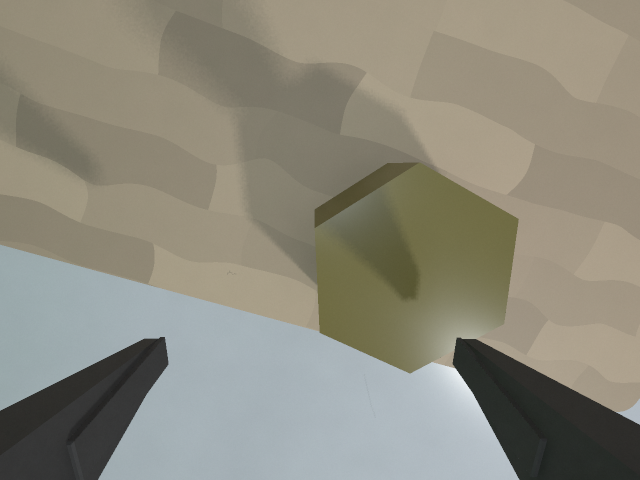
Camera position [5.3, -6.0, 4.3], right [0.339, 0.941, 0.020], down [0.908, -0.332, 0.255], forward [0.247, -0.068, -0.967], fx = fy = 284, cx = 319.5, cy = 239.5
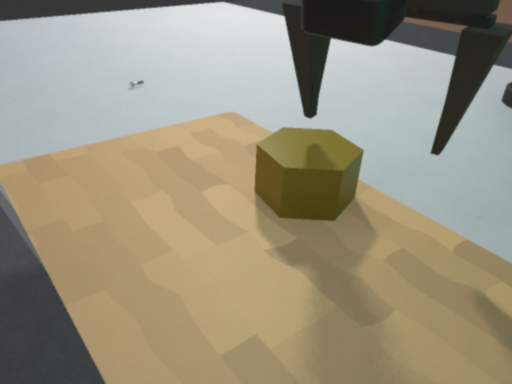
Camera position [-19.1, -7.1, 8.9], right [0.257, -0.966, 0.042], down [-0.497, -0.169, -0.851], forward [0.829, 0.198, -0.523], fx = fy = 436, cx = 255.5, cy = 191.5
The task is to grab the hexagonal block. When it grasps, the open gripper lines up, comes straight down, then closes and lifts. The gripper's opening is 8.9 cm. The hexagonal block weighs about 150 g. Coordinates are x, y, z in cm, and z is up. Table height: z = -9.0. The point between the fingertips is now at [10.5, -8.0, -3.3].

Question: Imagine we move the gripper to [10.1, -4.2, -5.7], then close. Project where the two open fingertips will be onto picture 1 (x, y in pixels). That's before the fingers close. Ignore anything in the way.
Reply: [284, 269] and [518, 271]

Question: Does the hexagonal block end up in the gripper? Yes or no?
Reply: Yes

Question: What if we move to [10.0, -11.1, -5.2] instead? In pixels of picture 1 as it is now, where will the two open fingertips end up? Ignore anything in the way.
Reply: [110, 331] and [348, 331]

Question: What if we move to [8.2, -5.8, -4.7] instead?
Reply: [214, 245] and [484, 248]

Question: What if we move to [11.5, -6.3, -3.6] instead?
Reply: [234, 351] and [507, 351]

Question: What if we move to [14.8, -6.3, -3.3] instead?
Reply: [270, 437] and [527, 435]

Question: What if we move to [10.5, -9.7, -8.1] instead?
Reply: [186, 297] and [373, 298]

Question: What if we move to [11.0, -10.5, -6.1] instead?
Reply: [152, 335] and [367, 336]
